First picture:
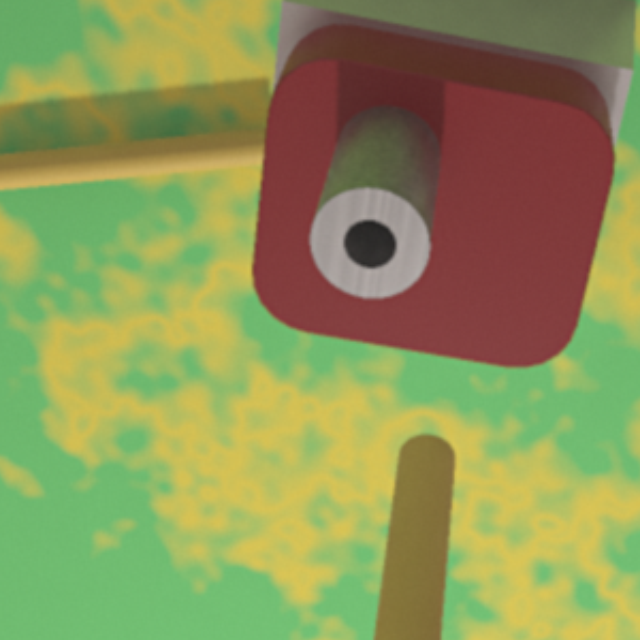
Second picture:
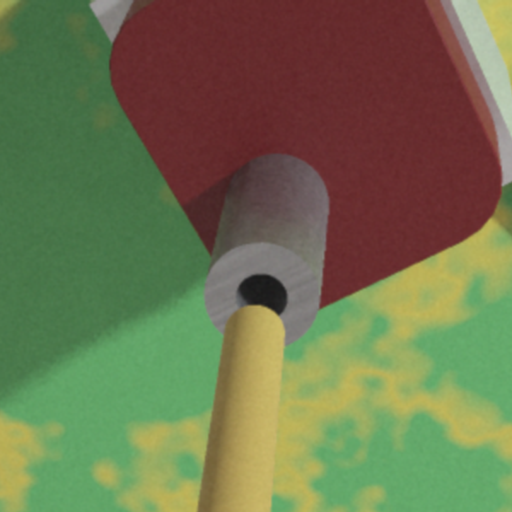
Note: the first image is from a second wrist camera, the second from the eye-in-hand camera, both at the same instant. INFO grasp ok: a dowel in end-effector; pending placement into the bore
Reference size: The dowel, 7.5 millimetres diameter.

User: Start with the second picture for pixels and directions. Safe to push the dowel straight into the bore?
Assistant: Not yet. Shift the dowel 16 mm farther from the camera. Then push it straight in.
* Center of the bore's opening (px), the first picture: (370, 244)
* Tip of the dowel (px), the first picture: (427, 458)
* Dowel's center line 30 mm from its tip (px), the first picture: (411, 605)
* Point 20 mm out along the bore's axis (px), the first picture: (357, 305)
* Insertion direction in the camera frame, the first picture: [0.00, -0.56, 0.83]
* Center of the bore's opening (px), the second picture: (261, 297)
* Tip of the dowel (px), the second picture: (254, 333)
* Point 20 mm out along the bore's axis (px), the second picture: (251, 361)
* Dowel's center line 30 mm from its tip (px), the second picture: (239, 461)
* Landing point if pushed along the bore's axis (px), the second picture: (276, 200)
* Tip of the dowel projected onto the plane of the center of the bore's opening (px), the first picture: (442, 314)
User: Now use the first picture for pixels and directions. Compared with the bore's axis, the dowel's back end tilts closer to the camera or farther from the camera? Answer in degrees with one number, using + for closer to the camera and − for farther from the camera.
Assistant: -2
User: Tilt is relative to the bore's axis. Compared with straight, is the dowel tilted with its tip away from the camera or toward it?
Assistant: It's tilted with its tip toward the camera.
